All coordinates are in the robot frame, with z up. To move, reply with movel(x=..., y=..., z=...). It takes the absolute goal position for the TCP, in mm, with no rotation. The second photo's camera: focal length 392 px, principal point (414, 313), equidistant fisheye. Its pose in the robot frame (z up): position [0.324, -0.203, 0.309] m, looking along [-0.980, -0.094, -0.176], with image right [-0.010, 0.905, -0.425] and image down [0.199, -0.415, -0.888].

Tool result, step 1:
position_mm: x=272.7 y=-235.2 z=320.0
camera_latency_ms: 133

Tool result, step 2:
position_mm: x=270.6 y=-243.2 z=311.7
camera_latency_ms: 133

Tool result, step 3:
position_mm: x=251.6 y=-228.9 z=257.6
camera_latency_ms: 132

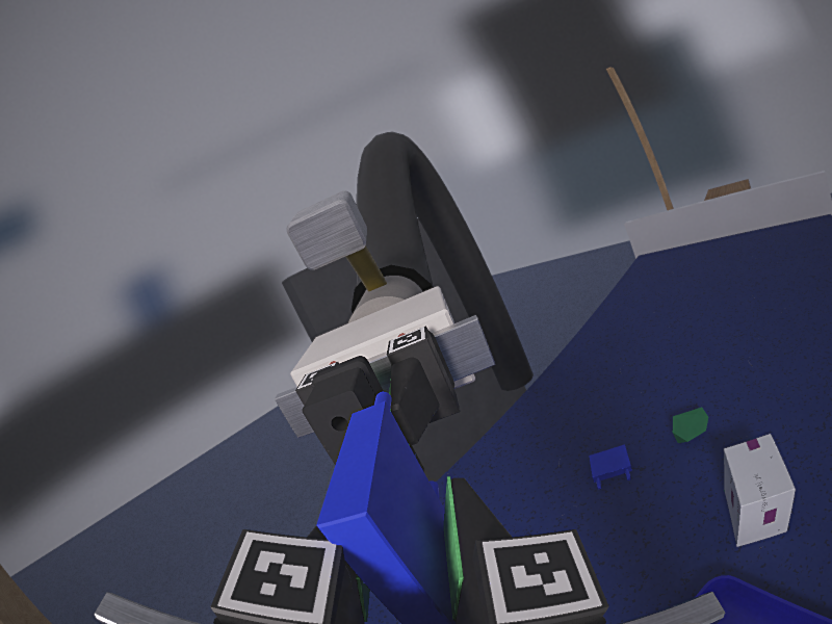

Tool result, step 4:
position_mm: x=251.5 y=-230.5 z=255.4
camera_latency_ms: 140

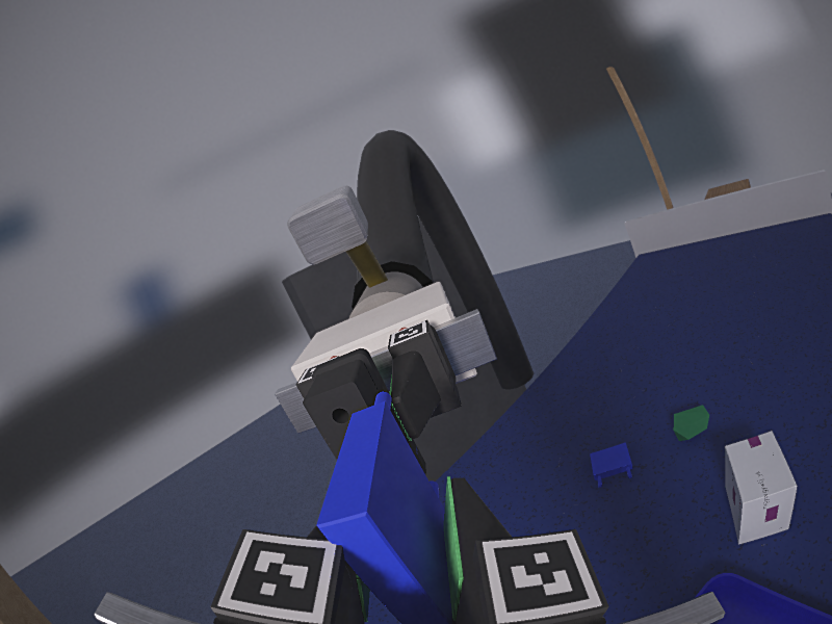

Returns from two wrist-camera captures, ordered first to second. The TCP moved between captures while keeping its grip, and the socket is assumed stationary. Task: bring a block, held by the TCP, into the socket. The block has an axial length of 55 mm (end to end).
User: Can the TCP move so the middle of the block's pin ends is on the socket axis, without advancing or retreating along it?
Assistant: movel(x=251.3, y=-244.8, z=255.1)
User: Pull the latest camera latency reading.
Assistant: 140 ms
